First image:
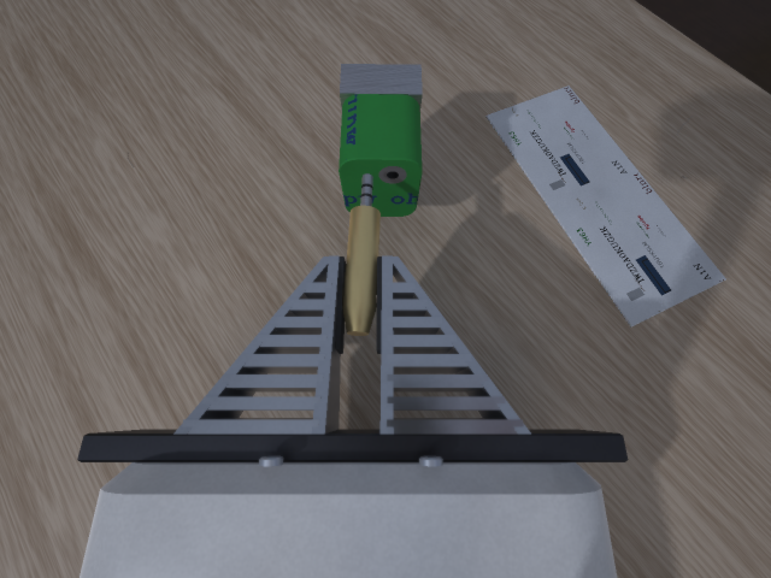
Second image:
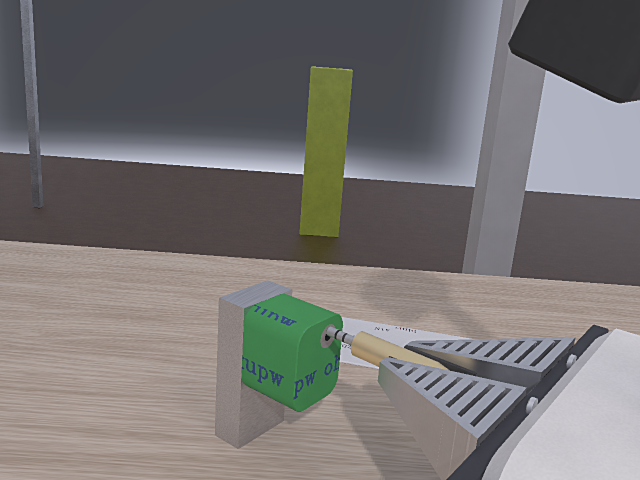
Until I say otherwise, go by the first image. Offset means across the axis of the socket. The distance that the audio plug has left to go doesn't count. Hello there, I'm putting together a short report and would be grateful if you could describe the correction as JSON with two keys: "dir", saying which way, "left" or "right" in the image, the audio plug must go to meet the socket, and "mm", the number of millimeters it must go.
{"dir": "right", "mm": 8.3}
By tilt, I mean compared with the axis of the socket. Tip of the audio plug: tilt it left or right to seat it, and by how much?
Left by 2°
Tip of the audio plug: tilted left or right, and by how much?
Right by 2°
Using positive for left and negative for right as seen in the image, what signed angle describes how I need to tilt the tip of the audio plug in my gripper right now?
2°
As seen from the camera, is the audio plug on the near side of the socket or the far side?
near
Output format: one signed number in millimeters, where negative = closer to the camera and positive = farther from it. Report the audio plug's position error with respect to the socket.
-6.9
